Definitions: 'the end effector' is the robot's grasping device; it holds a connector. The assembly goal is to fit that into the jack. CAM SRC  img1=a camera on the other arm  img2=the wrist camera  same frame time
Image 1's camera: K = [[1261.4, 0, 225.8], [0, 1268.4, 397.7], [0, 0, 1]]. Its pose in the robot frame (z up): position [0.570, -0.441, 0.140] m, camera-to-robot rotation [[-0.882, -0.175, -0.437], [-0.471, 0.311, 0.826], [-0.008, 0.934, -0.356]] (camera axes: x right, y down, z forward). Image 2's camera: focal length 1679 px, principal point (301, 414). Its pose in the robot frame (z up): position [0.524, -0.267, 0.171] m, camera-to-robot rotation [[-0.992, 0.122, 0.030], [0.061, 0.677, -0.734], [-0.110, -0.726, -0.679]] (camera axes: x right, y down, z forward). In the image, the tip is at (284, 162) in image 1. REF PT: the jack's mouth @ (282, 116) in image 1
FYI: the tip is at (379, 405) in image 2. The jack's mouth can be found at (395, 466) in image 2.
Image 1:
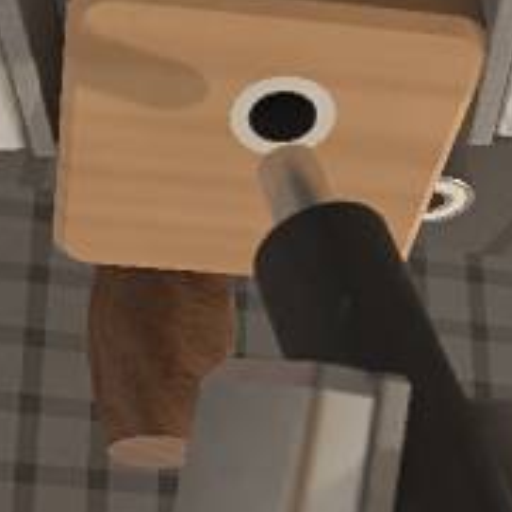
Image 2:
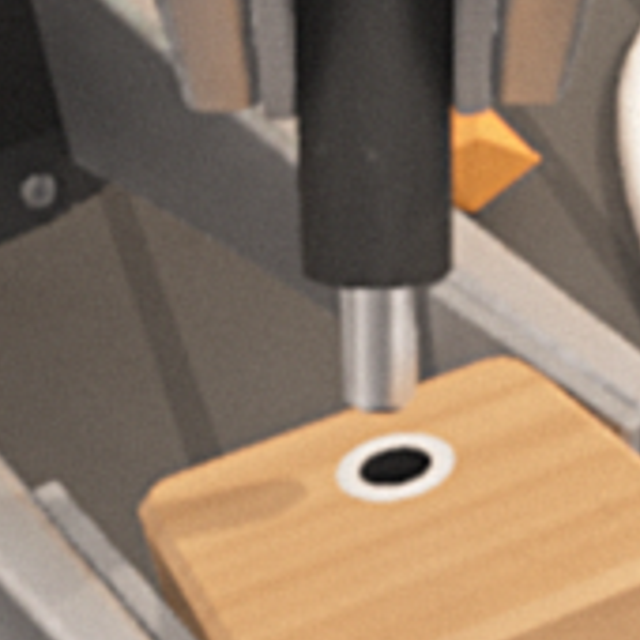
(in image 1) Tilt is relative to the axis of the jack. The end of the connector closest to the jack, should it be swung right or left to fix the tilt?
It should be swung right.
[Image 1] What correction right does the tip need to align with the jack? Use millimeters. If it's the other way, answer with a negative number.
0.2
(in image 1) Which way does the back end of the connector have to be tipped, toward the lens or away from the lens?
Away from the lens
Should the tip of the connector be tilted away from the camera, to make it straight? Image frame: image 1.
No
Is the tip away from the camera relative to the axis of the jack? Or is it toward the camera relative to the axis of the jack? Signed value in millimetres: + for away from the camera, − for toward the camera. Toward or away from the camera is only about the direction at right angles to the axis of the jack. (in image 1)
-0.2
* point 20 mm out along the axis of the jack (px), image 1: (296, 295)
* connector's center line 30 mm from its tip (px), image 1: (398, 443)
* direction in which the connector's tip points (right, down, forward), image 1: [-0.24, -0.77, 0.59]
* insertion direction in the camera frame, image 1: [-0.03, -0.83, 0.56]
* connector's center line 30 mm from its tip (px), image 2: (373, 6)
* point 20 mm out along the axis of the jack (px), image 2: (348, 236)
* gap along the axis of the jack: 5.7 mm
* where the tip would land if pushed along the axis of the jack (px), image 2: (392, 467)
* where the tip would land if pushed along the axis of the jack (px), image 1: (280, 115)
